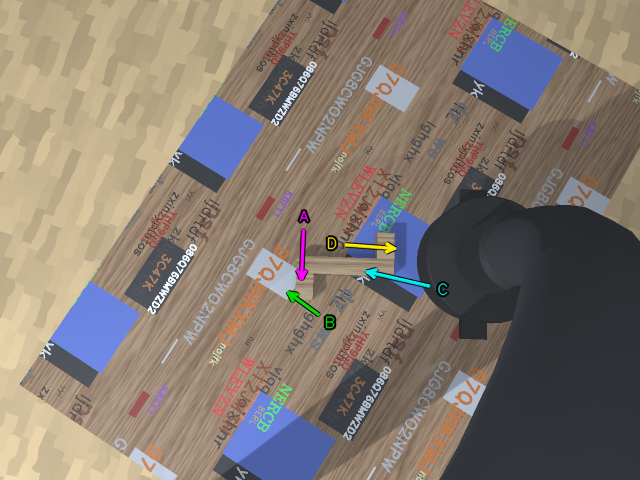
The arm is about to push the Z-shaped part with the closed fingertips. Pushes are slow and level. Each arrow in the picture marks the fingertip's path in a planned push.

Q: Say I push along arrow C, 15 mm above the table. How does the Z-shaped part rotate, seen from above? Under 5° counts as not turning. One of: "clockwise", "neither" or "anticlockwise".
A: neither
